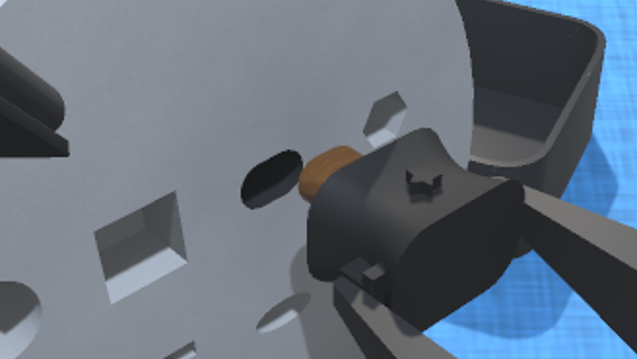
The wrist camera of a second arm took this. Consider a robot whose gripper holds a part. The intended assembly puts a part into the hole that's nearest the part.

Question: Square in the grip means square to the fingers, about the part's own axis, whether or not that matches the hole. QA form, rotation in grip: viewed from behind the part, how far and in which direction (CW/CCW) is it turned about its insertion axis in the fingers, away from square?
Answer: 6° CW
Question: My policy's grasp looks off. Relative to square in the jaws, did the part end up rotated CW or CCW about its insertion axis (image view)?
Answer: CW
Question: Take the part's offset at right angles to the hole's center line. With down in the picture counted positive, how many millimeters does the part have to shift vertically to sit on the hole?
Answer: 8 mm
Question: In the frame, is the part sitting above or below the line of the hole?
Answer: Above
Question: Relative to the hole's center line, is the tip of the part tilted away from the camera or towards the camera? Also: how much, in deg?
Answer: towards, 1°
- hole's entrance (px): [272, 179]
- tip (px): [325, 171]
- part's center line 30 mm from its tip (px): [429, 240]
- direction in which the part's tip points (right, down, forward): [-0.73, -0.53, 0.43]
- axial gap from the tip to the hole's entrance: 11 mm
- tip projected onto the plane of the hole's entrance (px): [292, 148]
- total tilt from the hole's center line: 2°
